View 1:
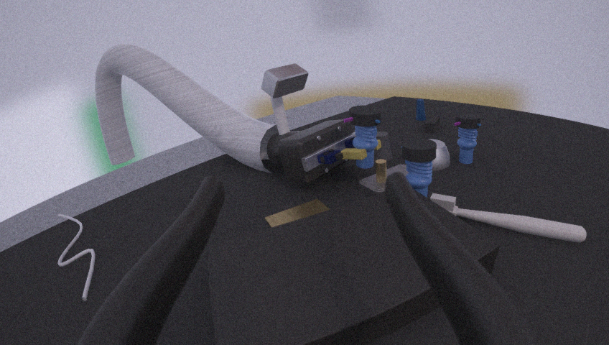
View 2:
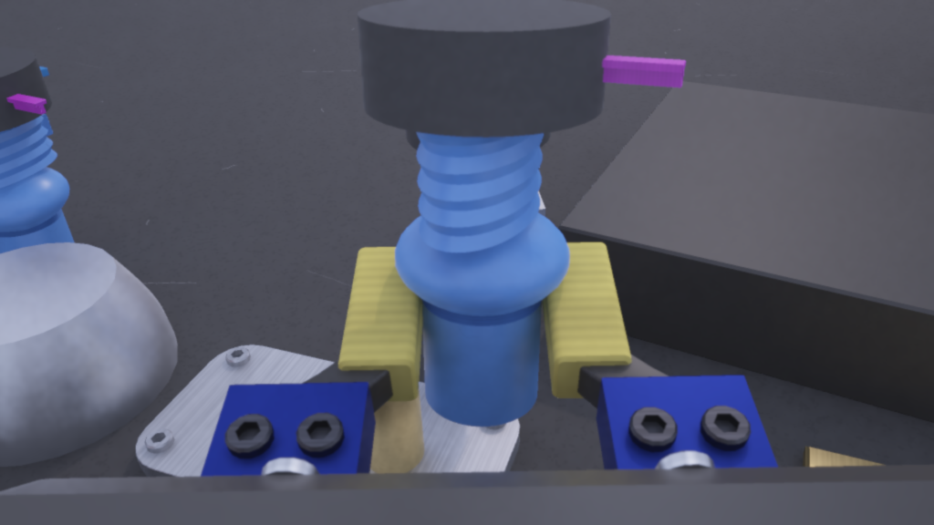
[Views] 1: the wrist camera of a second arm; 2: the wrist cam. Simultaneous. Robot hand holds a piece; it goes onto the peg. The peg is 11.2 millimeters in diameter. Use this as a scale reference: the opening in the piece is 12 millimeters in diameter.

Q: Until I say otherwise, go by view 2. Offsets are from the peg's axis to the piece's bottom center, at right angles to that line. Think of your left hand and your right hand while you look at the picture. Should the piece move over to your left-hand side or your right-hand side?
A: It should move over to the left-hand side.
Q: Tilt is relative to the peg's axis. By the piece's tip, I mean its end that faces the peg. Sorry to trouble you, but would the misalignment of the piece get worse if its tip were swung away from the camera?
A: No
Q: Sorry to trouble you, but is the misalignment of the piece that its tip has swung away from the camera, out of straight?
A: No
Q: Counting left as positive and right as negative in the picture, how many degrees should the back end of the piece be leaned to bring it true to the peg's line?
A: 2.1°
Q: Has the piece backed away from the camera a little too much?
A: No
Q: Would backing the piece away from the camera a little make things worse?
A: No
